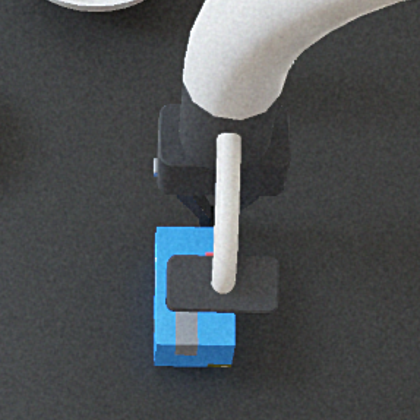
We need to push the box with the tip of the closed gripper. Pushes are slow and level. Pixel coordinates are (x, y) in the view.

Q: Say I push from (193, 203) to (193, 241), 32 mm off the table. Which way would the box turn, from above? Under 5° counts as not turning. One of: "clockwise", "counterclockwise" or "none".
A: none
